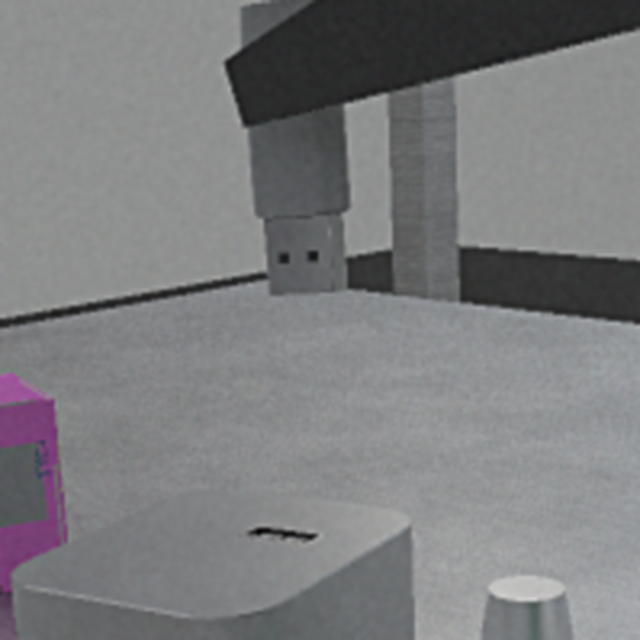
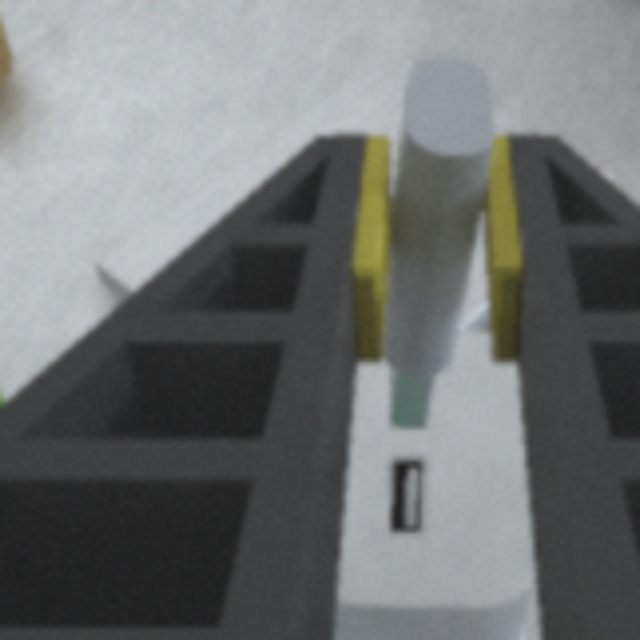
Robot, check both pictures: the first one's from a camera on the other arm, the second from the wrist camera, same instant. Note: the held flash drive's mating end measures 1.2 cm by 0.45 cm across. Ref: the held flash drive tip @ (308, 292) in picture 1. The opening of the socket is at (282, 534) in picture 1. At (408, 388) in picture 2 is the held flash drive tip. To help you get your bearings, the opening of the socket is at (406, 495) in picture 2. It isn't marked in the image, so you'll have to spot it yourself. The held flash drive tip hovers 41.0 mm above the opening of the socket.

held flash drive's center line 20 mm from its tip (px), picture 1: (298, 162)
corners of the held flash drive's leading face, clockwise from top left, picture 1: (268, 295), (283, 293), (349, 290), (334, 292)
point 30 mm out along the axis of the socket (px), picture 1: (272, 358)
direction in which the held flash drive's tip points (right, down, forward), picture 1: [0.09, 0.97, 0.21]
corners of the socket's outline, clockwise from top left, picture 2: (392, 458), (422, 460), (420, 532), (389, 531)
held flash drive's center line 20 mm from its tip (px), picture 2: (424, 275)
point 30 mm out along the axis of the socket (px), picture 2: (411, 385)
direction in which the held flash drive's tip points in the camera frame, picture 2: [-0.11, 0.75, 0.66]
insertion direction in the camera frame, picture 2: [-0.05, 0.70, 0.71]
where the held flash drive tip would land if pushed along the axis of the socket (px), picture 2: (401, 542)
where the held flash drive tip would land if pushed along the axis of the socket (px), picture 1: (320, 541)

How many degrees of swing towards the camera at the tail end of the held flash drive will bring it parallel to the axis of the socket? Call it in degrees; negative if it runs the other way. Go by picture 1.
5

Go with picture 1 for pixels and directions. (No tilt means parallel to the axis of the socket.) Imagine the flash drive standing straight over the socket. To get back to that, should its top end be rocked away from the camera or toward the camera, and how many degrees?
Toward the camera, 5 degrees.

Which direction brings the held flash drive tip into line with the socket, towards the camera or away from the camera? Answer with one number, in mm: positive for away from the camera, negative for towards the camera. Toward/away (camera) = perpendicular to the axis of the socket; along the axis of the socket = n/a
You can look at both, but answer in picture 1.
5

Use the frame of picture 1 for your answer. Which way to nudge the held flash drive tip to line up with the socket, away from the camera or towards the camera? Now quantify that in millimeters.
5 mm away

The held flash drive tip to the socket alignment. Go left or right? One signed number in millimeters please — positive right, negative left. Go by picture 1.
-6

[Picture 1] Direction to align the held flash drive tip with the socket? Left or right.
left

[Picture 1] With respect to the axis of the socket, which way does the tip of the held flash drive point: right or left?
right

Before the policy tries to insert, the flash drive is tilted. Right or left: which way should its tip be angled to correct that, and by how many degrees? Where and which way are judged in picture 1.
Left, 2 degrees

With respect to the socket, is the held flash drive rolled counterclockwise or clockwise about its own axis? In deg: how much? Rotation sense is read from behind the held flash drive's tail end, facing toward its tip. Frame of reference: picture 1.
1 degree counterclockwise

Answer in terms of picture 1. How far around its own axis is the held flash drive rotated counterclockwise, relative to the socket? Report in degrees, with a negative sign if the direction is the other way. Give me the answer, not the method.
1

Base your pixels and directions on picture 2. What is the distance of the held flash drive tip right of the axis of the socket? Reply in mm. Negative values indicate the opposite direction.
0

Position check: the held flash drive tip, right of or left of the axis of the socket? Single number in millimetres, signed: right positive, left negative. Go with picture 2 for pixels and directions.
0
